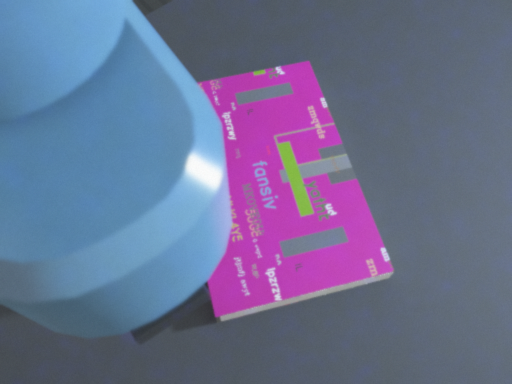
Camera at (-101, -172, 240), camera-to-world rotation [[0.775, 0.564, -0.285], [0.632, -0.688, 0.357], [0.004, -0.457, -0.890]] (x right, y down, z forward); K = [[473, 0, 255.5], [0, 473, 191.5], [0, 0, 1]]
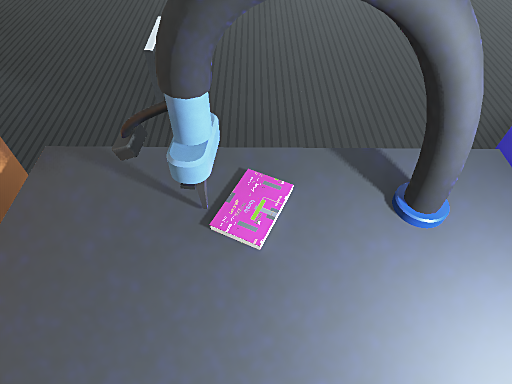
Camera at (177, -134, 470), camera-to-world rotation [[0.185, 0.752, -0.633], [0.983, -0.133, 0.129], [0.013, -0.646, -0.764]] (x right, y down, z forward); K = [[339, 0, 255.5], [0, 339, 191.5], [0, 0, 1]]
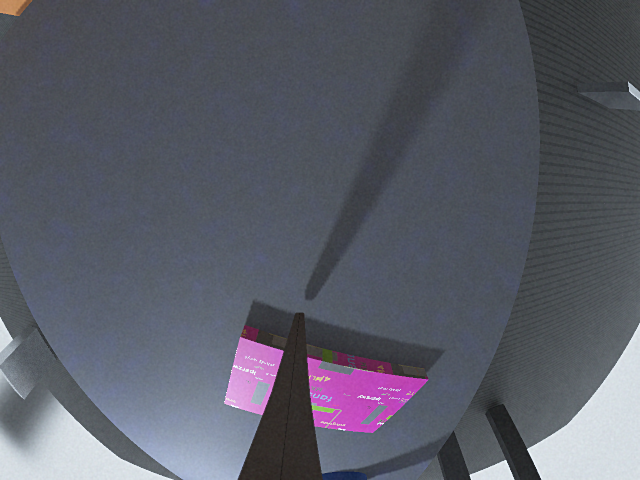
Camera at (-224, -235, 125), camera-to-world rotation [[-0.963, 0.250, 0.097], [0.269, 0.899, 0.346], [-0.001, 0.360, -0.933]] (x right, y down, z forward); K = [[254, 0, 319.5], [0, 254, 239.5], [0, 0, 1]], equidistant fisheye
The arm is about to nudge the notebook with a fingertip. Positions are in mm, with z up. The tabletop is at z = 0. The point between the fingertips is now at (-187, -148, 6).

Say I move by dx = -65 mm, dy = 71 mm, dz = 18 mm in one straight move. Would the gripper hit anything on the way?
No.

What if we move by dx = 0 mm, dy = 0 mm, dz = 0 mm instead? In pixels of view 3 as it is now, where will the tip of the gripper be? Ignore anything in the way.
(300, 316)
